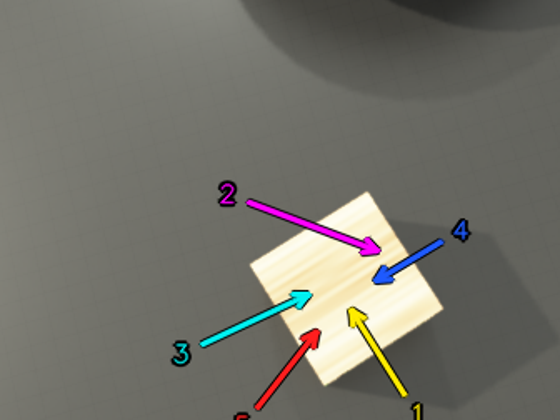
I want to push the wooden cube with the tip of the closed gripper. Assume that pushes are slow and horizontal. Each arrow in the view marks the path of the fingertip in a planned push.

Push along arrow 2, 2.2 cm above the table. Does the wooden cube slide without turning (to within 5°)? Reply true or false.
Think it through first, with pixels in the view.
The push goes from (249, 202) to (377, 250).
In the view, it goes mostly right.
The center of mass is at (345, 293).
The push's line passes above the center of mass.
Pushing right, above the center of mass, turns it clockwise.
Answer: false
